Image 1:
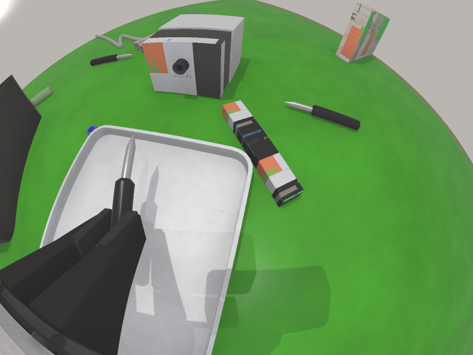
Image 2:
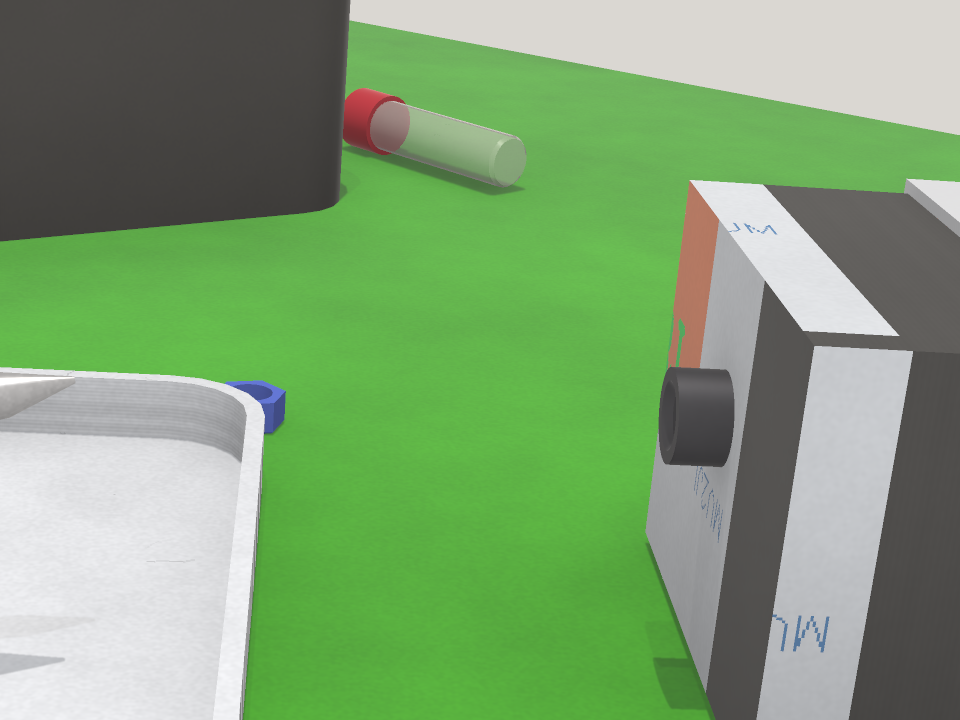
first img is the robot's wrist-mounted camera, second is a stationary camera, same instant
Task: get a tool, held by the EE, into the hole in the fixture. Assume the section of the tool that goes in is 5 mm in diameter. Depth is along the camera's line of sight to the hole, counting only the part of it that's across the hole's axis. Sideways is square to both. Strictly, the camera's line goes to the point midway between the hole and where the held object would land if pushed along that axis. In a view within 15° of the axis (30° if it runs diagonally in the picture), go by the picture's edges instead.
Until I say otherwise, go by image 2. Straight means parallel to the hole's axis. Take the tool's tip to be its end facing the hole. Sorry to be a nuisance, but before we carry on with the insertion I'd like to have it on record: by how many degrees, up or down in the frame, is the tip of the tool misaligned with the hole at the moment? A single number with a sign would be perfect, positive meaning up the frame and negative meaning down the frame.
+15°
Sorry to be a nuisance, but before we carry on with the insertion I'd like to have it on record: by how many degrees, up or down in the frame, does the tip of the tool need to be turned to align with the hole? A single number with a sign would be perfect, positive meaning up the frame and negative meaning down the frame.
-15°
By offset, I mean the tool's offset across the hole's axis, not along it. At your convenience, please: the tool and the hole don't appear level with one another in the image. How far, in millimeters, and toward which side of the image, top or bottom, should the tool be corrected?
Toward the bottom, 0.8 mm
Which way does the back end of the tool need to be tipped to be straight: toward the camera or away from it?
The back end needs to be tipped away from the camera.
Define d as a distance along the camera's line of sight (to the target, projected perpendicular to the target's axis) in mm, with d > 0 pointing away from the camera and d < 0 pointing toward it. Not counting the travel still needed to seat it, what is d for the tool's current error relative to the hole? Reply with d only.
-3.3
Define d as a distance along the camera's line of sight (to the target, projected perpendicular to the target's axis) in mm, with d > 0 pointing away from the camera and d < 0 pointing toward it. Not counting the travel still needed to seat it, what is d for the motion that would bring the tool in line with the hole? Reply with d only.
3.3
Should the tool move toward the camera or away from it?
away
